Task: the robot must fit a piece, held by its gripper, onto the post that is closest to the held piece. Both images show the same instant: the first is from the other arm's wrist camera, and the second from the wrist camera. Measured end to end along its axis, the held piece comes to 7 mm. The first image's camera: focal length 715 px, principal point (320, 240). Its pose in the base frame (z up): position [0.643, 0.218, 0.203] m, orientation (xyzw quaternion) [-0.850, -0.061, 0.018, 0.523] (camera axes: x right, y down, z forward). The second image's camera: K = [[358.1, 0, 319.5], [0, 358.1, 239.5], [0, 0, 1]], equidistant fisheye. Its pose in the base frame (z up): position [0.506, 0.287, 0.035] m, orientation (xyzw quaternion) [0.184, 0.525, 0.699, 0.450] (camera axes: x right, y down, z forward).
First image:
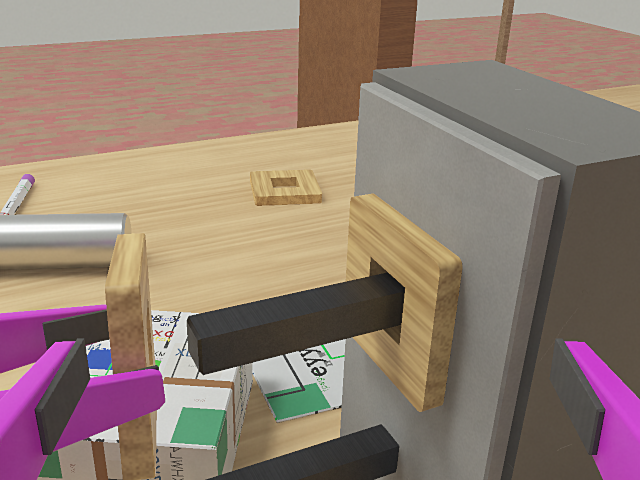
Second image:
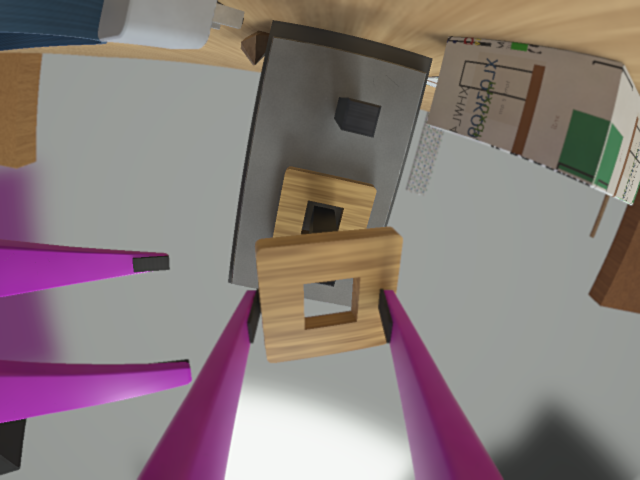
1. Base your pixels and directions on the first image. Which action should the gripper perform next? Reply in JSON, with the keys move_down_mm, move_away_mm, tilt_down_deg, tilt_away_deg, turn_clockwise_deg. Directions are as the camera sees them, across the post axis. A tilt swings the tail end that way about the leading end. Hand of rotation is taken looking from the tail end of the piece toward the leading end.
{"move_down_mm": 2.6, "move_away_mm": -0.2, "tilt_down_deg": 8, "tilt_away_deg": -11, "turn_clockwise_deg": 12}

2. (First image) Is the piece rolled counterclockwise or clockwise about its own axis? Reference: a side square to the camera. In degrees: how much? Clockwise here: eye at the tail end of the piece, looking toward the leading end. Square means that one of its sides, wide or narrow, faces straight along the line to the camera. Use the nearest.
22 degrees clockwise
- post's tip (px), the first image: (192, 346)
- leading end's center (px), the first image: (149, 345)
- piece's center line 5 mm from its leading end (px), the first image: (129, 347)
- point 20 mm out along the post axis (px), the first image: (112, 365)
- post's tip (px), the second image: (322, 273)
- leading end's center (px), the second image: (326, 292)
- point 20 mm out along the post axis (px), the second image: (323, 302)
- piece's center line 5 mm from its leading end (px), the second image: (330, 300)
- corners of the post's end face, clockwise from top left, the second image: (313, 259), (338, 264), (332, 286), (307, 281)
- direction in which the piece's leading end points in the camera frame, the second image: [-0.23, -0.43, 0.87]
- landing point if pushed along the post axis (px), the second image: (326, 278)
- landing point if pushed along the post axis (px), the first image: (190, 335)

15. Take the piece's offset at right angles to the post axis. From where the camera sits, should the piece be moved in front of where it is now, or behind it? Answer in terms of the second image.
in front

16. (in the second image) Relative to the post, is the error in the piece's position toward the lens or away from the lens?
Away from the lens
